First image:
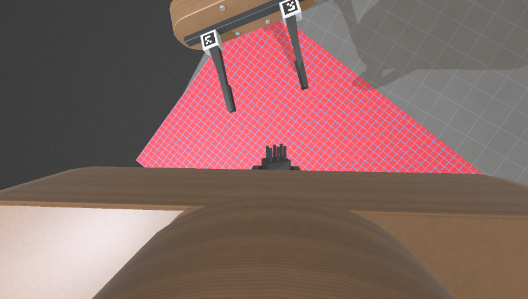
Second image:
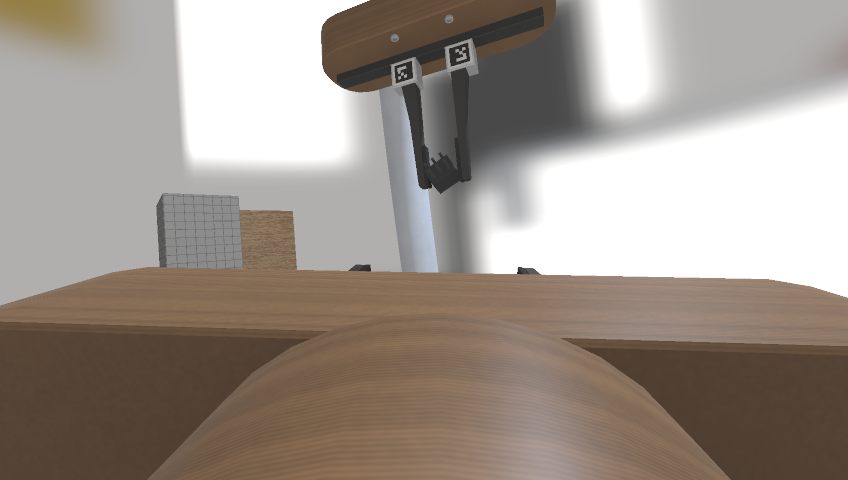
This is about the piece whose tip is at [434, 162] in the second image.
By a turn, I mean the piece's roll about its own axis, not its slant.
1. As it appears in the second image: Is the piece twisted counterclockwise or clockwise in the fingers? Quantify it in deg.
counterclockwise, 26.5 degrees

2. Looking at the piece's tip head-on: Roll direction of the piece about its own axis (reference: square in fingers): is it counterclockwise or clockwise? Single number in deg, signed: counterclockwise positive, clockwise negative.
26.5
